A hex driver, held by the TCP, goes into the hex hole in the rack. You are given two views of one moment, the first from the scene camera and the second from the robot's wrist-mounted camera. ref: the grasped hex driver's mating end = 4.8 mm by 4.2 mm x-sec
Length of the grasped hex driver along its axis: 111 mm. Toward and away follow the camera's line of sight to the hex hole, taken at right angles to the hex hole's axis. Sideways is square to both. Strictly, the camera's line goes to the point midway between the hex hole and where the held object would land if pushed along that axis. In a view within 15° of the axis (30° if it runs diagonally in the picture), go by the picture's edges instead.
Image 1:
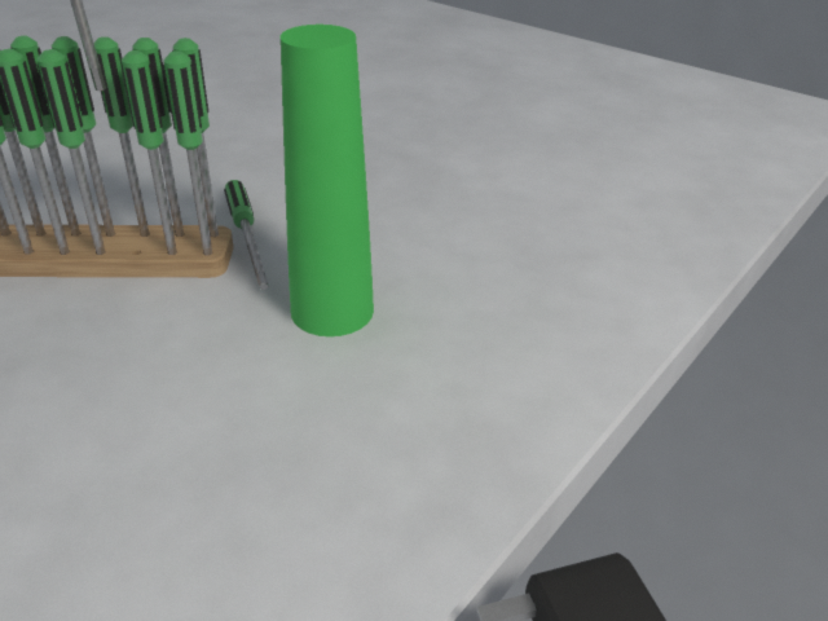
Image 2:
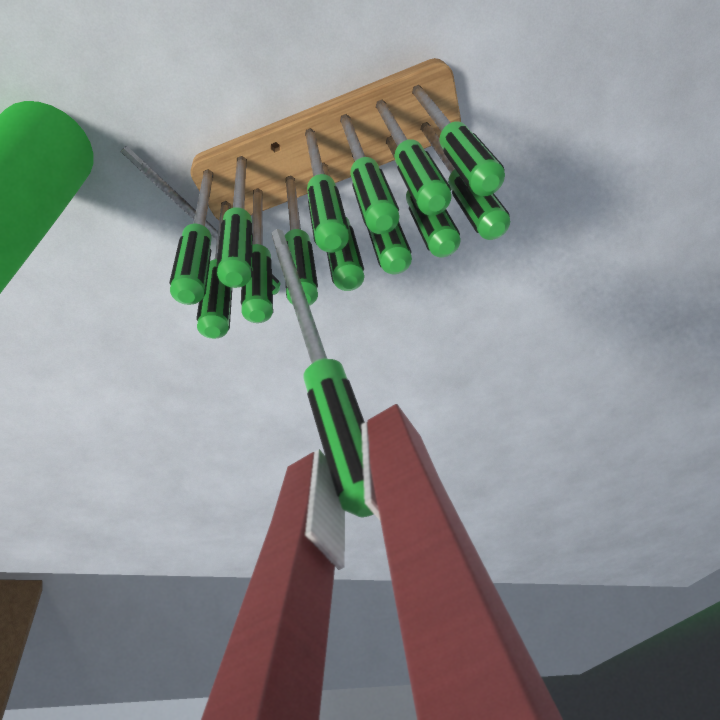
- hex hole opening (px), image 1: (136, 252)
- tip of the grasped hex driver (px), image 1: (100, 89)
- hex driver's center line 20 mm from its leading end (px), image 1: (88, 44)
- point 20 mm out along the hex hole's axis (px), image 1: (129, 219)
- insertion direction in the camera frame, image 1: [-0.02, 0.80, 0.60]
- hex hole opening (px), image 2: (275, 147)
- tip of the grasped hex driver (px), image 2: (277, 233)
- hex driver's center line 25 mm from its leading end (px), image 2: (291, 276)
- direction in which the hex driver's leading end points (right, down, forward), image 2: [-0.29, -0.73, 0.62]
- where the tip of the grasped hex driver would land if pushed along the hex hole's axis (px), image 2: (272, 145)
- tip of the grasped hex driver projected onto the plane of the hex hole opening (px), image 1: (137, 253)

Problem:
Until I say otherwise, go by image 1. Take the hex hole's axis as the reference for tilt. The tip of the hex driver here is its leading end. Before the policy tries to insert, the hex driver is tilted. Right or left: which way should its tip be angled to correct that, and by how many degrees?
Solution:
Left, 3 degrees

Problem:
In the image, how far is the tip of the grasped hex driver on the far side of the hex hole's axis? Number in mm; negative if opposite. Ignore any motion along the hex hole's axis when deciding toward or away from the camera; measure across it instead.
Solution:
-1.7

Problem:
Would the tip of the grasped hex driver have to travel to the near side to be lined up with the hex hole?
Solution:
no

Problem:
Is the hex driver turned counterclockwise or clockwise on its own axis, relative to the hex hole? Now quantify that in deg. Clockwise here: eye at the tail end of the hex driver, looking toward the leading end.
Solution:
13° counterclockwise

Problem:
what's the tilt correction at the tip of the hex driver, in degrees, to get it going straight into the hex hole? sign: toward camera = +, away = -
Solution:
-10°

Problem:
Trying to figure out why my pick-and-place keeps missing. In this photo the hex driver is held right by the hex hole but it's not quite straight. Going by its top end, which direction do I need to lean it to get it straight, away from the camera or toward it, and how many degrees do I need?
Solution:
Toward the camera, 10°

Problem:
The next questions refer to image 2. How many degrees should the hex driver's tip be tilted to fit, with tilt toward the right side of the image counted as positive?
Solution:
9°

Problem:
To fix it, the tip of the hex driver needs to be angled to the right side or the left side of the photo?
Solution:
It needs to be angled to the right side.
